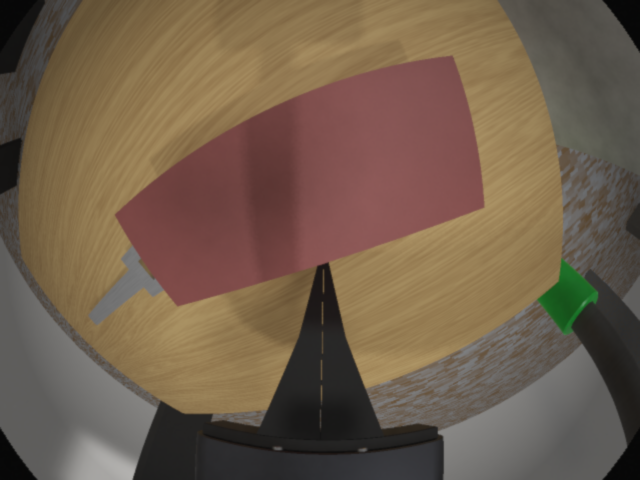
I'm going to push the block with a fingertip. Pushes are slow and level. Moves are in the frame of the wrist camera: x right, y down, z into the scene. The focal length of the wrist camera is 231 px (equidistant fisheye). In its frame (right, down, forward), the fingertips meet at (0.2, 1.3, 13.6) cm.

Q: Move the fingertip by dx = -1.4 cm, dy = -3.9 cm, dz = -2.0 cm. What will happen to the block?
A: It slides along with almost no turn.

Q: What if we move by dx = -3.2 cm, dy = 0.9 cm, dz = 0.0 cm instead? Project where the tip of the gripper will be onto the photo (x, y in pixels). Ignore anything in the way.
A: (270, 276)

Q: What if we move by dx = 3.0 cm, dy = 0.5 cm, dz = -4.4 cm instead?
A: (397, 282)
